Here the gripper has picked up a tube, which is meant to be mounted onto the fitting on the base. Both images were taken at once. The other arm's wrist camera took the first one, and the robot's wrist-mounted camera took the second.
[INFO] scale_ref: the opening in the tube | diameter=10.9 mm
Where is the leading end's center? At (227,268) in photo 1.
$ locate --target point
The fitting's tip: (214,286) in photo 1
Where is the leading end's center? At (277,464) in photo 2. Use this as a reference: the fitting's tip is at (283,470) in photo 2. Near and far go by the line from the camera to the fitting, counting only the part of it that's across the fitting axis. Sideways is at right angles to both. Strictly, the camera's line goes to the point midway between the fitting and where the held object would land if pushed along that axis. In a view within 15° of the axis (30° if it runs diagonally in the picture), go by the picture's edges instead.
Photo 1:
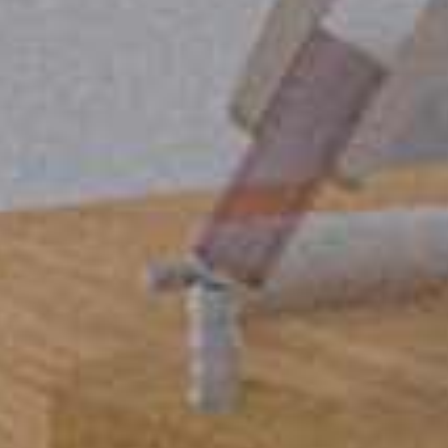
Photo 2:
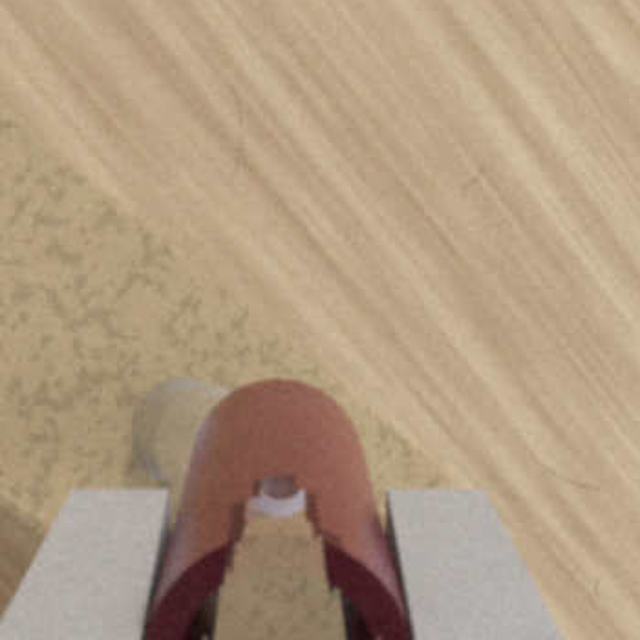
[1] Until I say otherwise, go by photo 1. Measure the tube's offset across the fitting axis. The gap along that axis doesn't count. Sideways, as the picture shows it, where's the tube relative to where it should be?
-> Too far right
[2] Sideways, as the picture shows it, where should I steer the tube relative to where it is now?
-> Further left
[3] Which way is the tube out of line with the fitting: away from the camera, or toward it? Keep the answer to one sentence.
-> It is out of line toward the camera.
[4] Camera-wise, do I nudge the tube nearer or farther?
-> farther
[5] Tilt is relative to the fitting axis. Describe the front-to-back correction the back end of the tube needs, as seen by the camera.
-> Leaning away from the camera
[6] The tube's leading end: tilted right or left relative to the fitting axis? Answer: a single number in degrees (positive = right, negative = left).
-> -30
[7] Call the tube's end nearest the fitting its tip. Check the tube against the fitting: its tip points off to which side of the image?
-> Left
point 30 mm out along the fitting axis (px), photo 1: (212,117)
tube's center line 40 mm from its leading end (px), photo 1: (341,66)
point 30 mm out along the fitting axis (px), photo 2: (500,554)
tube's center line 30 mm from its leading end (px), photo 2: (277,583)
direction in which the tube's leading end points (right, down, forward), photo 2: [0.00, 0.00, 1.00]
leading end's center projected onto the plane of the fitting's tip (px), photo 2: (257,456)
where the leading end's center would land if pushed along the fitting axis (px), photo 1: (227,288)
